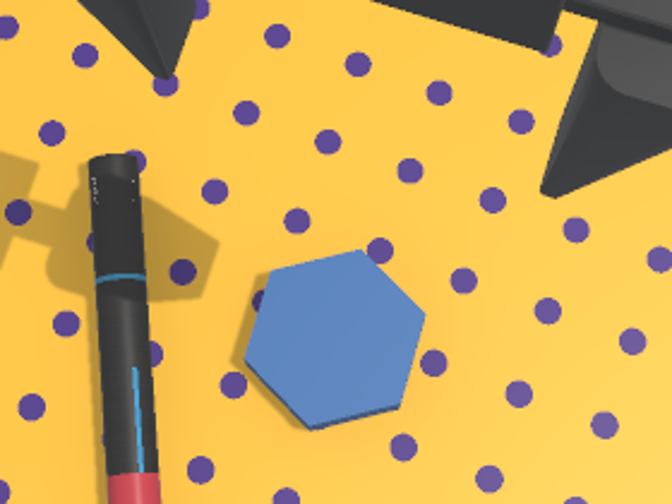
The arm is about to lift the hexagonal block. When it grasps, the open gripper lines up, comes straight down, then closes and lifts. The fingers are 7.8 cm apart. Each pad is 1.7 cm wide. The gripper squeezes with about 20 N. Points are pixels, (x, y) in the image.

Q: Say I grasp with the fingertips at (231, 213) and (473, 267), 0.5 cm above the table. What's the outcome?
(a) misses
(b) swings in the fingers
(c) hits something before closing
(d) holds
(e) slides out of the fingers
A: e
